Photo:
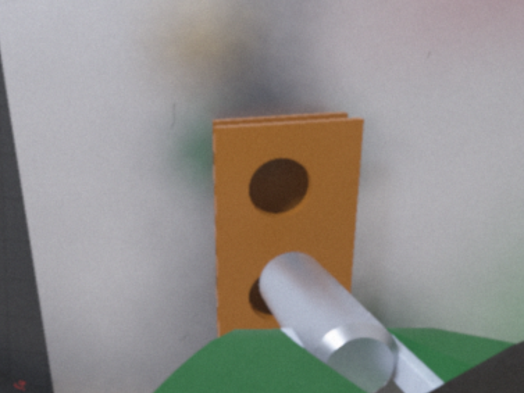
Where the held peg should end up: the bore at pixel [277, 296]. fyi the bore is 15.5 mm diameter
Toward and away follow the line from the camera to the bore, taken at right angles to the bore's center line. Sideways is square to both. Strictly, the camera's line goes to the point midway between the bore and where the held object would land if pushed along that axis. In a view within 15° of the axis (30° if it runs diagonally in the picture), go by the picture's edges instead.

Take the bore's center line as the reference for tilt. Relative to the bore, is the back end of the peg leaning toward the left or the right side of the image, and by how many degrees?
Toward the right side, 8 degrees

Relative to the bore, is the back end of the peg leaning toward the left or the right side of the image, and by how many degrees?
Toward the right side, 8 degrees

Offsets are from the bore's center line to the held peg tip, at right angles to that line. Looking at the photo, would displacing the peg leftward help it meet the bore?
Yes

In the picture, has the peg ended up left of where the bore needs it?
No

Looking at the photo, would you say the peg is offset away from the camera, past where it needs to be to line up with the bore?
No
